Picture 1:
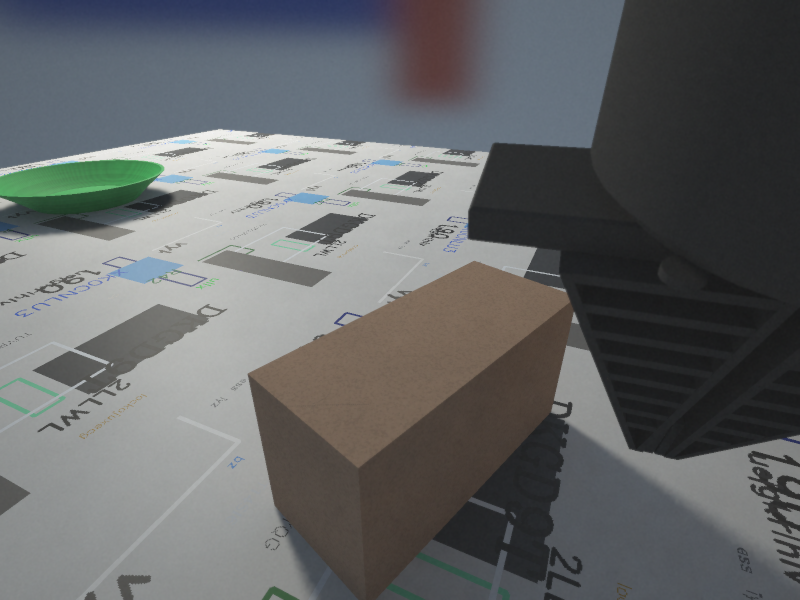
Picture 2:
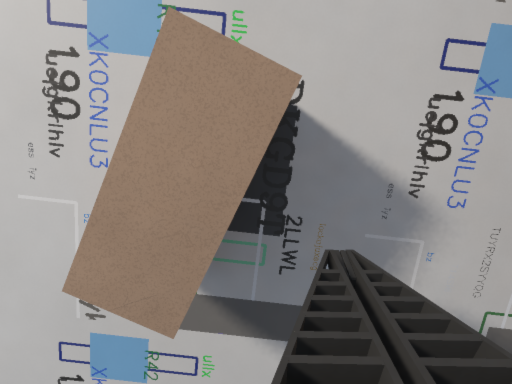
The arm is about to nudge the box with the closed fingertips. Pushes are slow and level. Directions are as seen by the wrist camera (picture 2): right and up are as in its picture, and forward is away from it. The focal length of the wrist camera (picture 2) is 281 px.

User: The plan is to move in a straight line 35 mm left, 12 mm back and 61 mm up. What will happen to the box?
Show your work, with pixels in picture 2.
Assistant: The push goes from (338, 255) to (240, 78).
In picture 2, it goes mostly up.
The center of mass is at (191, 180). Projected to the push's height, it's at (176, 189).
The push's line passes right of the center of mass.
Pushing up, right of the center of mass, turns it counterclockwise.
Answer: It slides, and turns counterclockwise by about 20° (seen from above).
